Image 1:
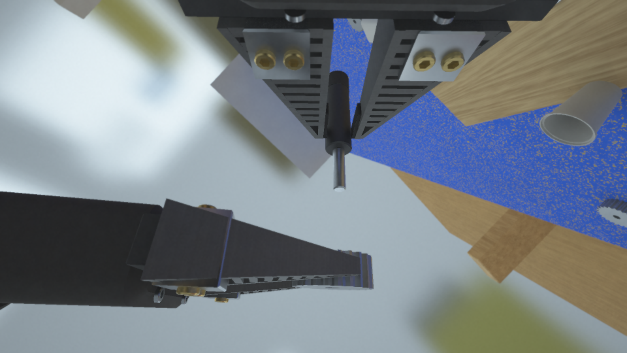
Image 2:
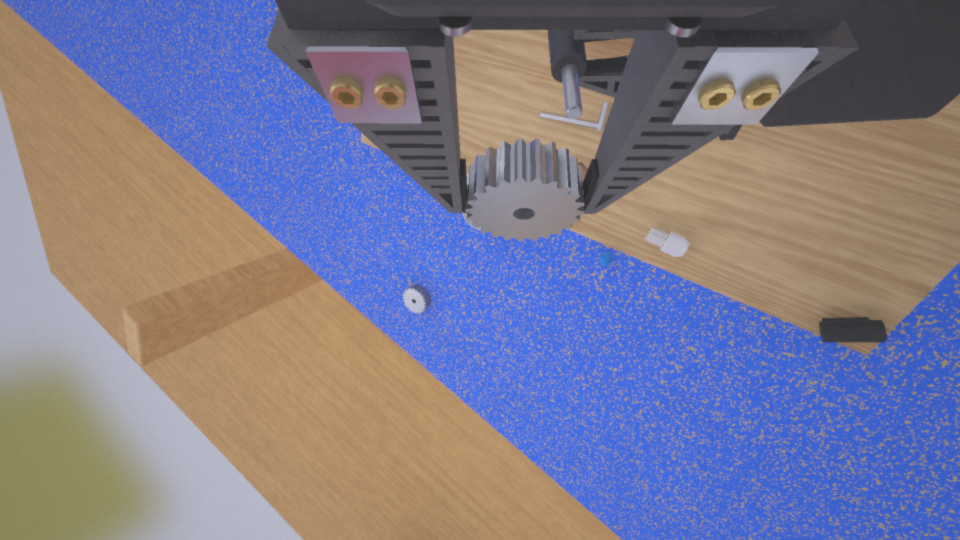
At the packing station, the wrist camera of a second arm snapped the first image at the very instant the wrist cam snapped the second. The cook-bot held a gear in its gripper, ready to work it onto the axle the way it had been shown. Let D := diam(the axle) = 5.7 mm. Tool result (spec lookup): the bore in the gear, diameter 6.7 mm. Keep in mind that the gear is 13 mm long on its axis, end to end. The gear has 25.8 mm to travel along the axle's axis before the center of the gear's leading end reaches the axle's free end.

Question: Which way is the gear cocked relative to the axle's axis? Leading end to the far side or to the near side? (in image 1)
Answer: near side
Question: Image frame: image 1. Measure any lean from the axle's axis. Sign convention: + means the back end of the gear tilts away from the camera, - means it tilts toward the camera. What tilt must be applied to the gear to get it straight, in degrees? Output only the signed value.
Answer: -2
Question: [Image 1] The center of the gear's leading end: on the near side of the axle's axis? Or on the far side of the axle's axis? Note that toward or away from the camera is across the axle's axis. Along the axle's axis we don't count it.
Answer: far side
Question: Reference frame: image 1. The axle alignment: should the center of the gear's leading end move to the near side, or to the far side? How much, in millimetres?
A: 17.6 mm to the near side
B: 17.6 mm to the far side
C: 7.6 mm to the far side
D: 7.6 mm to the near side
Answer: A
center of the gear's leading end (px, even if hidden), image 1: (332, 256)
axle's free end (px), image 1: (339, 189)
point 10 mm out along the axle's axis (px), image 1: (340, 210)
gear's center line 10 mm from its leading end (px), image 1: (332, 279)
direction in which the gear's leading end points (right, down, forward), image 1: [0.03, -0.90, 0.44]
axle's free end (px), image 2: (574, 114)
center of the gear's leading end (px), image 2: (523, 177)
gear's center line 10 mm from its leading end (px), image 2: (523, 204)
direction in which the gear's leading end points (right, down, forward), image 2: [0.04, -0.92, 0.40]
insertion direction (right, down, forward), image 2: [0.01, -0.92, 0.40]
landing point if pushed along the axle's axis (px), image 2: (521, 116)
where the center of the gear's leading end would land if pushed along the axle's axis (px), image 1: (331, 204)
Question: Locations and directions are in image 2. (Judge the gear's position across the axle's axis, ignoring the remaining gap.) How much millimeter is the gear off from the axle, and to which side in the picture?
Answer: 17.8 mm to the left
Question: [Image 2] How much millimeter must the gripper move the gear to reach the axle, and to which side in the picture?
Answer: 17.8 mm to the right
